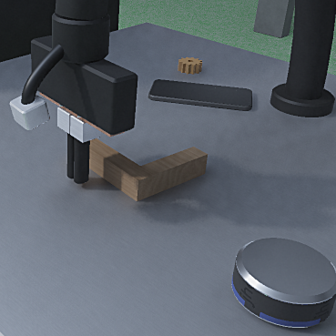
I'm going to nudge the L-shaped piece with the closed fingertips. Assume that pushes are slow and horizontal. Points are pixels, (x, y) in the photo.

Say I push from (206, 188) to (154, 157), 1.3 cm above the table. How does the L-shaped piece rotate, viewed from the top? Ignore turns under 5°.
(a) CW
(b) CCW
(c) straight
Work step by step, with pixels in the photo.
In the photo, it goes mostly left.
The center of mass is at (132, 165).
The push's line passes above the center of mass.
Pushing left, above the center of mass, turns it counterclockwise.
Answer: b
